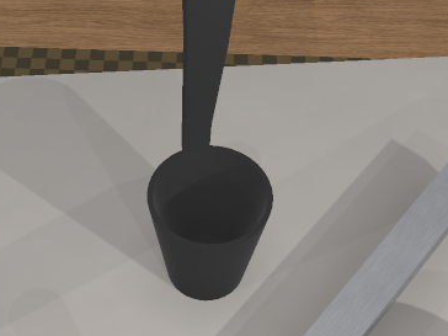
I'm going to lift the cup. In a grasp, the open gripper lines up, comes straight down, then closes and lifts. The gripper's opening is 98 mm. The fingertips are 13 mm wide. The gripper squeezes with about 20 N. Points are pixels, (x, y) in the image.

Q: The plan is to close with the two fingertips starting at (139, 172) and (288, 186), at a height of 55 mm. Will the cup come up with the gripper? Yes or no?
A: No
